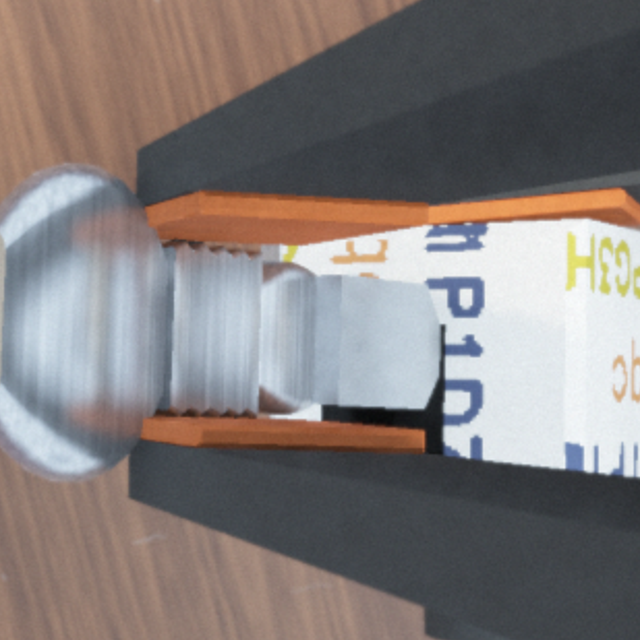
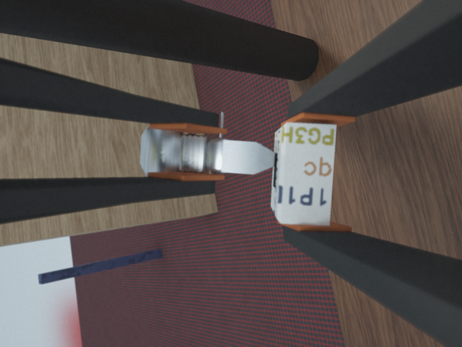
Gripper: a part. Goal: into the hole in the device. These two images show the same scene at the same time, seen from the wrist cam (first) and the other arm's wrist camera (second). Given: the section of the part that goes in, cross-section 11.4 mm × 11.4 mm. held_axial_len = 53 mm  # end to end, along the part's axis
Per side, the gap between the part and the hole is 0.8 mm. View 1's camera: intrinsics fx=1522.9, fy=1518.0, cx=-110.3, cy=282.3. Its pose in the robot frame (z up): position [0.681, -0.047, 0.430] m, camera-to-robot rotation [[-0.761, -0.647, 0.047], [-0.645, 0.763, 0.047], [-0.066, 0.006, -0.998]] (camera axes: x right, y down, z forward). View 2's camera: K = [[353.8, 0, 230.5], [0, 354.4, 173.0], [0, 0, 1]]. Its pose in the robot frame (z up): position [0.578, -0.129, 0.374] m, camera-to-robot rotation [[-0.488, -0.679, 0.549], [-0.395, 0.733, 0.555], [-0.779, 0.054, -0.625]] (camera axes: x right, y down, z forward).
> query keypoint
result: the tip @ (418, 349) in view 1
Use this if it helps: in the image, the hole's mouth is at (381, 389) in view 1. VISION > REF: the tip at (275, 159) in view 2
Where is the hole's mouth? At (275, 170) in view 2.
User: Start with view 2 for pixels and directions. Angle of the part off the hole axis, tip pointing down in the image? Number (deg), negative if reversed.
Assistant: 1

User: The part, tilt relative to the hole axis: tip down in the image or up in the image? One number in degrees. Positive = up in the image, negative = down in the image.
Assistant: -1

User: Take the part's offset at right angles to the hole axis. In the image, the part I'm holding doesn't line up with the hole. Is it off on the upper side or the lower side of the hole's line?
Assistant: upper

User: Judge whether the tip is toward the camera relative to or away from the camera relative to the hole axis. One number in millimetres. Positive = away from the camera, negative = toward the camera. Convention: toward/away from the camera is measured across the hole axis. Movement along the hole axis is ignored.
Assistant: -4.2

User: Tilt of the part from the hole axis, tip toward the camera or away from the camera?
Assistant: toward

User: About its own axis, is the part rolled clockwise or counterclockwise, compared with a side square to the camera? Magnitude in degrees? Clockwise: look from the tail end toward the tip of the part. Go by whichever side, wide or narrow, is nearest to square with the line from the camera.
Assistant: 0°

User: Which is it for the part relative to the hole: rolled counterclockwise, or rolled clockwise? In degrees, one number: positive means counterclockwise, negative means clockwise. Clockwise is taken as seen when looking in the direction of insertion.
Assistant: 0
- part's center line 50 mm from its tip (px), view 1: (12, 317)
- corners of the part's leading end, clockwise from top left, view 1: (398, 325), (440, 324), (439, 374), (397, 373)
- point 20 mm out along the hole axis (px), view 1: (273, 386)
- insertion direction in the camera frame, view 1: [0.71, 0.06, 0.70]
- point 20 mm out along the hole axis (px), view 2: (222, 167)
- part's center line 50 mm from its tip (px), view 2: (148, 150)
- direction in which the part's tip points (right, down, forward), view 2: [0.97, 0.08, -0.23]
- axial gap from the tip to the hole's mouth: 0.6 mm
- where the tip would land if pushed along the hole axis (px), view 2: (276, 159)
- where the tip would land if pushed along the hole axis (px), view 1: (421, 349)

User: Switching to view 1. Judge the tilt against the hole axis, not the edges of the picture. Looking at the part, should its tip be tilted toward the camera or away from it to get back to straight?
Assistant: away
